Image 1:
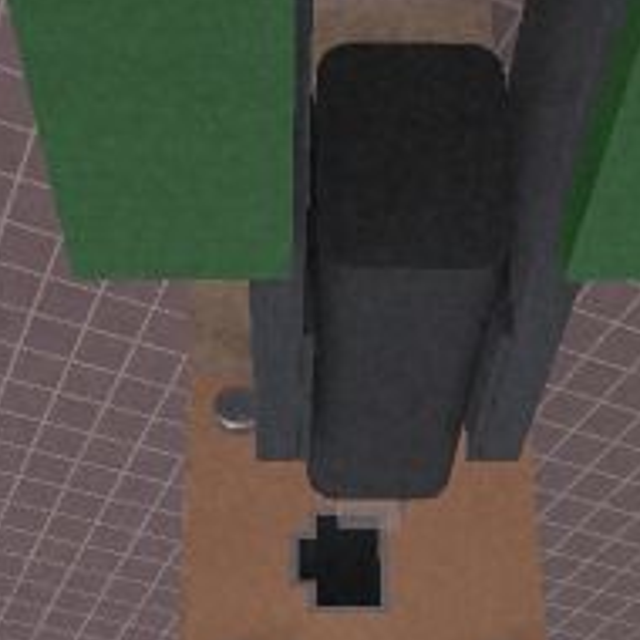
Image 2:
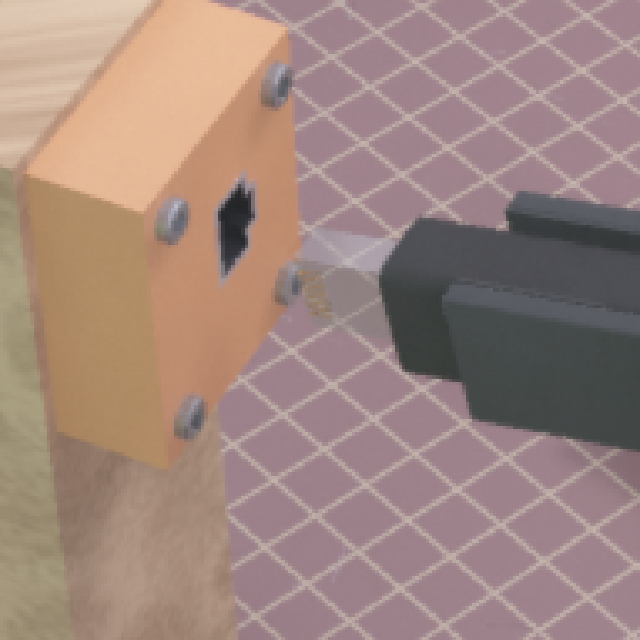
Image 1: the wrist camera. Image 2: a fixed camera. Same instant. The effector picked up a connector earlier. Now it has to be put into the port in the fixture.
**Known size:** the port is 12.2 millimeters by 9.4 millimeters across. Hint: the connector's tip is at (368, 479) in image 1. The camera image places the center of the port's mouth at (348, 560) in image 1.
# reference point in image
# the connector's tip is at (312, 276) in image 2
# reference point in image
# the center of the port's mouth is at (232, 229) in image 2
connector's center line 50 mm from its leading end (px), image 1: (406, 195)
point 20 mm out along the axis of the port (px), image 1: (355, 452)
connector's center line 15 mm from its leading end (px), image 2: (410, 294)
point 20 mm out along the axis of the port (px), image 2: (366, 274)
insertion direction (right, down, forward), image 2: [-0.92, -0.34, 0.21]
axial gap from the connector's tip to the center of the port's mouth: 12.7 mm
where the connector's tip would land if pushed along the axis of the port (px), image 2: (227, 247)
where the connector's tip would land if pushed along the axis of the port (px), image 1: (363, 546)
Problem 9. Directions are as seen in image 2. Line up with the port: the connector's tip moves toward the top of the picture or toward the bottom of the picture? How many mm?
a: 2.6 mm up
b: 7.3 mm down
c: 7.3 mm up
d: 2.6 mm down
a
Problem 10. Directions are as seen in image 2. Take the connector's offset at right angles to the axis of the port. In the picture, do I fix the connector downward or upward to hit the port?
Fix it upward in the picture.
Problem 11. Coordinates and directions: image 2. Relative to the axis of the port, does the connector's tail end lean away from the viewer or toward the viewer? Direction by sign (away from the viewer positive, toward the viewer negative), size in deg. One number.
-9
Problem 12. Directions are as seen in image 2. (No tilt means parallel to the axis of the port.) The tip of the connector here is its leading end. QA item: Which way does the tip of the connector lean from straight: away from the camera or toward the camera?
The tip leans 9° away from the camera.
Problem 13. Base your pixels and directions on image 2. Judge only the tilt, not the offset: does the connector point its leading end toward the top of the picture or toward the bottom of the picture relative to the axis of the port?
down
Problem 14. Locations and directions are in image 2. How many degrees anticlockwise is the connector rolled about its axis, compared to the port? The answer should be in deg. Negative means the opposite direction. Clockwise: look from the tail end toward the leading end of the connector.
0
